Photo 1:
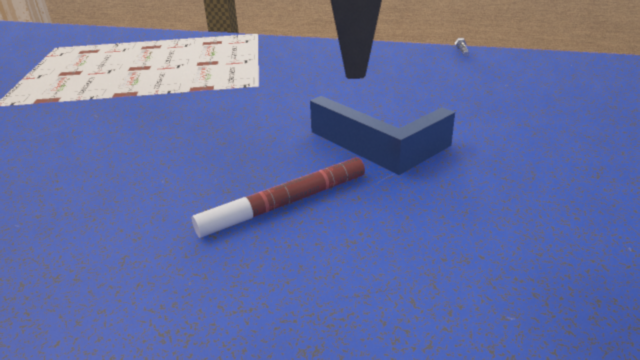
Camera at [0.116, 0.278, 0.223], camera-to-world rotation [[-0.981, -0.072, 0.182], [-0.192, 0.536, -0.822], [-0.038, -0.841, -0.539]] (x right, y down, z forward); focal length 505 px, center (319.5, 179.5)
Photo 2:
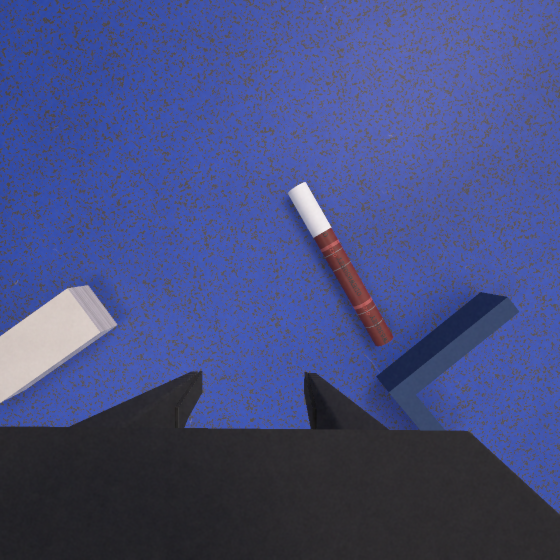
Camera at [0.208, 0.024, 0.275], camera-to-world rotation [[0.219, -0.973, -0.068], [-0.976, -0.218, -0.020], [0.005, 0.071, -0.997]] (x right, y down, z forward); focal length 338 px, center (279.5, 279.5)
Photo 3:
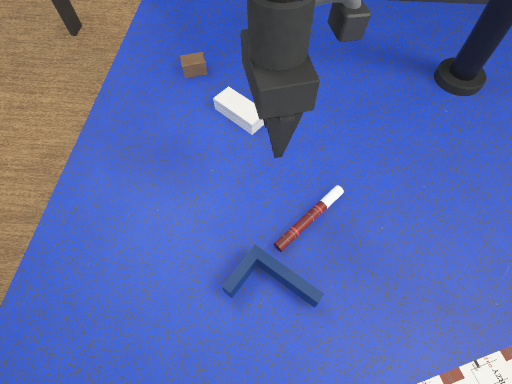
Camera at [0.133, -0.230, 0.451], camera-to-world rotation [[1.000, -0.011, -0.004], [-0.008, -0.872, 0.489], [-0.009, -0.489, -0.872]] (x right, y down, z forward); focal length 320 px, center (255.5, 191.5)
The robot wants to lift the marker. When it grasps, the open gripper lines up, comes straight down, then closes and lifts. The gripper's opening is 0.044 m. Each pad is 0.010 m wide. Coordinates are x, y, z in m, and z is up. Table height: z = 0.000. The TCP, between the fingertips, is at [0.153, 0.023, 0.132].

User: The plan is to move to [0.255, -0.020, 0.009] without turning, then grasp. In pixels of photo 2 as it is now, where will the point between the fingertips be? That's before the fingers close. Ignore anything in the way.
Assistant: [346, 209]

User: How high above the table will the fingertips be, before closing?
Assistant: 0.009 m

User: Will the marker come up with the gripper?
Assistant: No

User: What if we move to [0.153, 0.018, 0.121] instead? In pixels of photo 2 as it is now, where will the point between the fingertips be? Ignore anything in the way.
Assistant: [265, 375]

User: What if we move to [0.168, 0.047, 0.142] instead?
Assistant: [199, 341]

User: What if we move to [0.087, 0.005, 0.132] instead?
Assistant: [259, 530]

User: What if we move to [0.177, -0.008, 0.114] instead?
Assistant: [329, 334]

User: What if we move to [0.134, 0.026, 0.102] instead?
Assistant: [244, 393]

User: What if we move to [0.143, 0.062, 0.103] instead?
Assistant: [179, 362]

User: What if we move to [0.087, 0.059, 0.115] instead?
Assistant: [156, 478]

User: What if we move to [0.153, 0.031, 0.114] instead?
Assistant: [240, 365]
